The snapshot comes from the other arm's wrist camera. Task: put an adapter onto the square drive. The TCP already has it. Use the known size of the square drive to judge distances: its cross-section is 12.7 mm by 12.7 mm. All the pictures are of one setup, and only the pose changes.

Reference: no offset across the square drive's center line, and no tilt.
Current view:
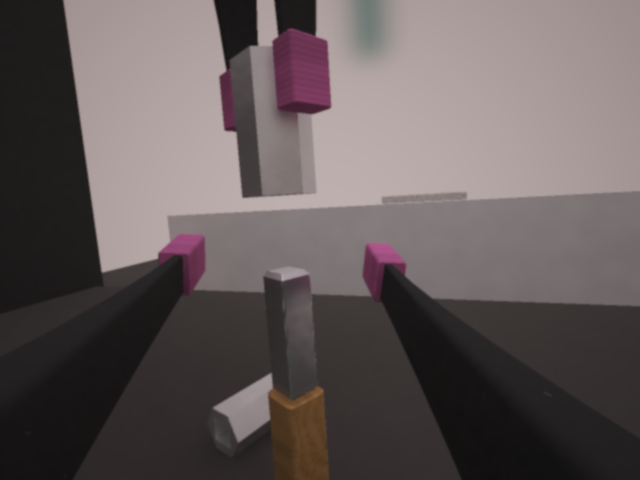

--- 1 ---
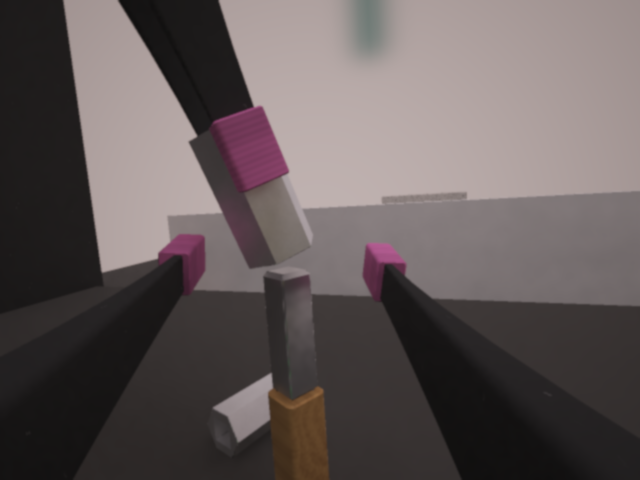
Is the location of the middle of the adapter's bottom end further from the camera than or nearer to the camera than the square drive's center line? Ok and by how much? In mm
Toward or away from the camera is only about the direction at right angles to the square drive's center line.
1.4 mm nearer
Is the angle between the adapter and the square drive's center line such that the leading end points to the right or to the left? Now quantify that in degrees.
19 degrees right
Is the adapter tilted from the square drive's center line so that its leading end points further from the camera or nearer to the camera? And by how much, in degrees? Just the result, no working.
7 degrees further
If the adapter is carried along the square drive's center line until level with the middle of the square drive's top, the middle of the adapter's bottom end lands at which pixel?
[284, 271]
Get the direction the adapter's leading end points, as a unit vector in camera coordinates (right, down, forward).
[0.37, 0.89, 0.25]

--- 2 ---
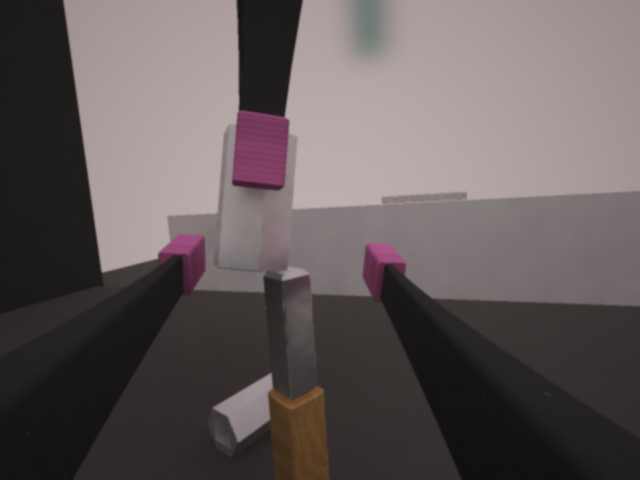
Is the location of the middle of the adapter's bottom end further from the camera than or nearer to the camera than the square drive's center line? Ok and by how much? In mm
4.7 mm nearer
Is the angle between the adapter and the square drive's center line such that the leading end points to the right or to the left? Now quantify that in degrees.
9 degrees left
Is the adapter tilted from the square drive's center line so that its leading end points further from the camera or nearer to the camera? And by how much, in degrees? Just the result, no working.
6 degrees nearer
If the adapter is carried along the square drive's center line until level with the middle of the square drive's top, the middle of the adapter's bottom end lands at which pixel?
[250, 276]
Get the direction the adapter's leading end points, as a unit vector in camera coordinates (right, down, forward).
[-0.08, 1.00, -0.01]
